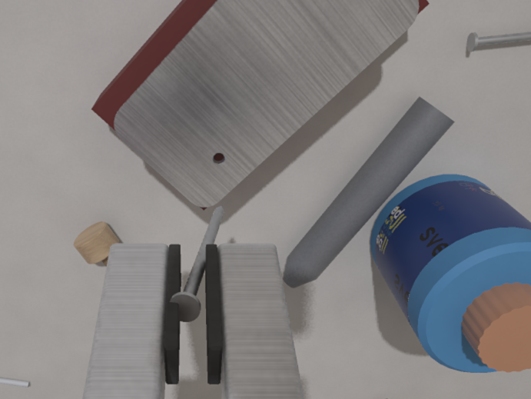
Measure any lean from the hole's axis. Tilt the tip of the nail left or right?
Left
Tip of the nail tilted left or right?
Right
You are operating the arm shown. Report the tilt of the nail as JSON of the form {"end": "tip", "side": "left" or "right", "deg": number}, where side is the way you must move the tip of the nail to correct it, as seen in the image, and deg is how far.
{"end": "tip", "side": "left", "deg": 9}
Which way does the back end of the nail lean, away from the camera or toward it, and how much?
Toward the camera, 5 degrees.
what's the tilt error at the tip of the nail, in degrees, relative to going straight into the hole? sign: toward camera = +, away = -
-5°
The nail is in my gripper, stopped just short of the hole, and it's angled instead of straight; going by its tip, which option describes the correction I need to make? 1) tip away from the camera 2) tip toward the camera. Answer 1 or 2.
2
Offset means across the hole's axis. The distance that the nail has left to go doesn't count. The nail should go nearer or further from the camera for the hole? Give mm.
Nearer, 4.6 mm.
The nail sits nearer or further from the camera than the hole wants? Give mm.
Further, 4.6 mm.
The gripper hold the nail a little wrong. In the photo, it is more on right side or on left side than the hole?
Left side
